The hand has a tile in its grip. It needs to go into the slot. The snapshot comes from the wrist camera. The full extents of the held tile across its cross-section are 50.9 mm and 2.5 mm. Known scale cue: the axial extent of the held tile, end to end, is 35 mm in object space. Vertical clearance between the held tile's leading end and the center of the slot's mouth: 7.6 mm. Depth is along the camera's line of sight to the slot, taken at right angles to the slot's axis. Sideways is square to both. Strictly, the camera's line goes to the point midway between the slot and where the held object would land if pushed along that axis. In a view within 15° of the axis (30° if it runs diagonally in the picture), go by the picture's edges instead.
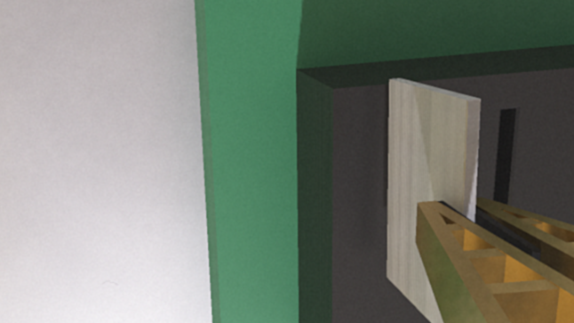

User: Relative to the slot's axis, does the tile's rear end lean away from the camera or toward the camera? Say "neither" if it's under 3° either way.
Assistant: neither

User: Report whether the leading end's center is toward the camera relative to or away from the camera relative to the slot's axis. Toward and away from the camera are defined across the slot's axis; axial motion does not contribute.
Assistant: toward

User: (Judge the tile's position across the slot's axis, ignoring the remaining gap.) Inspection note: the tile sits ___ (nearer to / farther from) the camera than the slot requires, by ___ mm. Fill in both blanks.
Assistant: Nearer to, 33 mm

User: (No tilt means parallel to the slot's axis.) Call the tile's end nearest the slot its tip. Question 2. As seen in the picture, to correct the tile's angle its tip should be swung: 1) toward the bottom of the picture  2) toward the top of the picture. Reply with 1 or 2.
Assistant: 2

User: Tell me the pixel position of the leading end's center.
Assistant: (392, 181)

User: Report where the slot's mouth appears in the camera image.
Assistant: (501, 206)

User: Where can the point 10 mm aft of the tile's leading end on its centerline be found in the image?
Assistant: (410, 192)

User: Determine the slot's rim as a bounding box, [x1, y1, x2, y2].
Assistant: [486, 108, 517, 295]

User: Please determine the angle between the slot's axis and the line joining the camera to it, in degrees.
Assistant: 36

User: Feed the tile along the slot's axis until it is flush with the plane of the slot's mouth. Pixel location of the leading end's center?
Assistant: (381, 172)
